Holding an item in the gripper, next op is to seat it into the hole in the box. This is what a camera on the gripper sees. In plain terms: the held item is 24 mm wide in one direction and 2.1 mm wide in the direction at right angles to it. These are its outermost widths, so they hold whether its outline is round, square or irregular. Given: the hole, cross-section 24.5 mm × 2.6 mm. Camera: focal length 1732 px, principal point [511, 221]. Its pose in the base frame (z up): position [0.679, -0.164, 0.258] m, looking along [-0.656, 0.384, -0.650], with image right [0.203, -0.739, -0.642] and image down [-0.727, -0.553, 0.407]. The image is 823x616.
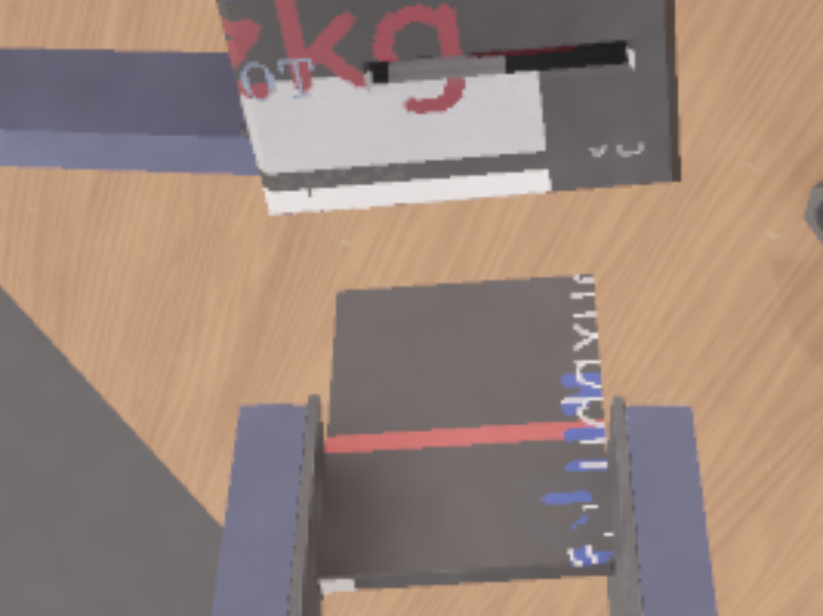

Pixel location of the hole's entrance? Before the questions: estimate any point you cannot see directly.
[499, 66]

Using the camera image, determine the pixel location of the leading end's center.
[465, 288]

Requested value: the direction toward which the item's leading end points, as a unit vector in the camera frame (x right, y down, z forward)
[-0.02, -0.70, 0.71]

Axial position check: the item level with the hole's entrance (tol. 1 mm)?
no

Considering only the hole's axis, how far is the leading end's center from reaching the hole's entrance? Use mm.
15.3 mm

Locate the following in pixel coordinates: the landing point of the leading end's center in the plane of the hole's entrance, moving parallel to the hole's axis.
[466, 181]

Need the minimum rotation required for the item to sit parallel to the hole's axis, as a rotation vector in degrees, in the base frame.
[-1, 2, 2]

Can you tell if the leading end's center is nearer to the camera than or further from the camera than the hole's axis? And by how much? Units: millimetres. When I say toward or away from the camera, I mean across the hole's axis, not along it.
further, 14.3 mm

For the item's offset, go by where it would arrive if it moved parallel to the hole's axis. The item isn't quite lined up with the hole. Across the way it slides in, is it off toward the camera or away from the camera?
away

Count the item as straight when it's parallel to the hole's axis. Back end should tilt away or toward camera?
toward

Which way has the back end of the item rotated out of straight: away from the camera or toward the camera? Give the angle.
Away from the camera, 2°

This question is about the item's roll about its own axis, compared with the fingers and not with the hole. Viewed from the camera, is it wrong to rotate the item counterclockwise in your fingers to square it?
Yes

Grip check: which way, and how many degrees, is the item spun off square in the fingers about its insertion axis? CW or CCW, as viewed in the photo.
CCW 6°

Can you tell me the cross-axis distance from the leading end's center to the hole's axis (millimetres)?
14.7 mm

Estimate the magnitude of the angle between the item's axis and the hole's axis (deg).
2 deg
